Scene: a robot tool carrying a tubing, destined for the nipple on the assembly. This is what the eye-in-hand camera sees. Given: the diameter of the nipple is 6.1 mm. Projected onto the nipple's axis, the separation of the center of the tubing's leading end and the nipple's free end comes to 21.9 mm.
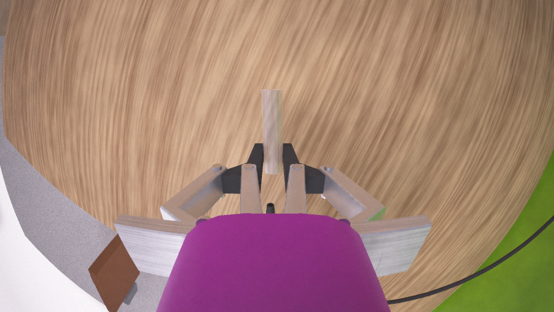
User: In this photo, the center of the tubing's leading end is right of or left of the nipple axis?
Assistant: right
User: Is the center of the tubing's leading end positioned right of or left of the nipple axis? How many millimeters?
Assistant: 2 mm right
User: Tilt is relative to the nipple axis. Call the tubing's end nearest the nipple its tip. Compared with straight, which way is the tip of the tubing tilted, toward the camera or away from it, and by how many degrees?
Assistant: Toward the camera, 4°
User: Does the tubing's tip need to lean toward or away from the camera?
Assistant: It needs to lean away from the camera.
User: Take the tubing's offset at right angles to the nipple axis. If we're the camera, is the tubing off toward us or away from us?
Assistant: away from us
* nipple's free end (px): (270, 204)
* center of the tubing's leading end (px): (273, 170)
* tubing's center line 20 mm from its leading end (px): (272, 139)
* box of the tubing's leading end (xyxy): [263, 167, 282, 174]
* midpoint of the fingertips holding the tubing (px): (273, 150)
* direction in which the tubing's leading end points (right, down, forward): [0.01, 0.94, 0.35]
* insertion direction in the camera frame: [-0.01, 0.91, 0.40]
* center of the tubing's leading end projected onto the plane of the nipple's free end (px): (273, 199)
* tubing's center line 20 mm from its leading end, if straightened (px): (273, 140)
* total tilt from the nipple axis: 4 degrees
